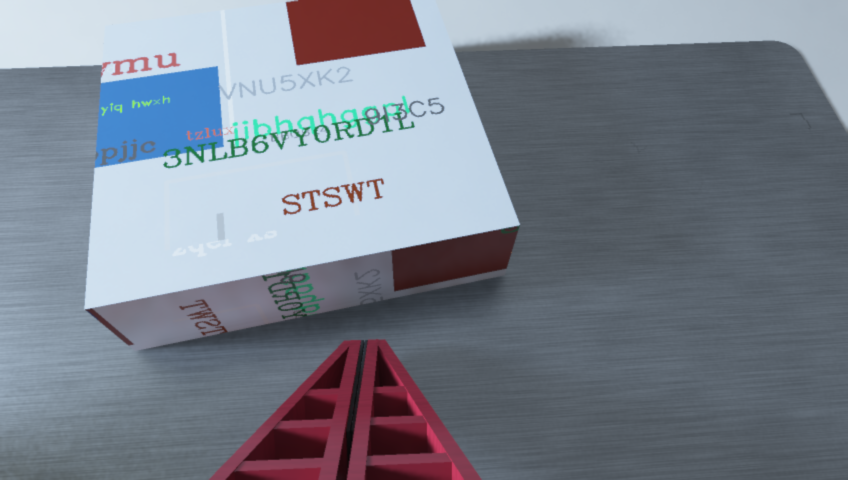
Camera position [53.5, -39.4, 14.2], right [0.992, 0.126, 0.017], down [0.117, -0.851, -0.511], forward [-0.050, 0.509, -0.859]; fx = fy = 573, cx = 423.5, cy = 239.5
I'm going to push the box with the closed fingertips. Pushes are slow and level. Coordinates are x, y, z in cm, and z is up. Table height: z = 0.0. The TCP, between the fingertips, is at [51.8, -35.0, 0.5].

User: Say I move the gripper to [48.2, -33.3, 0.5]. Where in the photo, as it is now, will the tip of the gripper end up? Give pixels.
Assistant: [242, 285]

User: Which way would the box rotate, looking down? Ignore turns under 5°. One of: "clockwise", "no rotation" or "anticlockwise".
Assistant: clockwise

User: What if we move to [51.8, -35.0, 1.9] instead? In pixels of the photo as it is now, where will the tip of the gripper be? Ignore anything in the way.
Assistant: [361, 341]

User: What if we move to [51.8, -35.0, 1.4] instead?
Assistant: [362, 349]
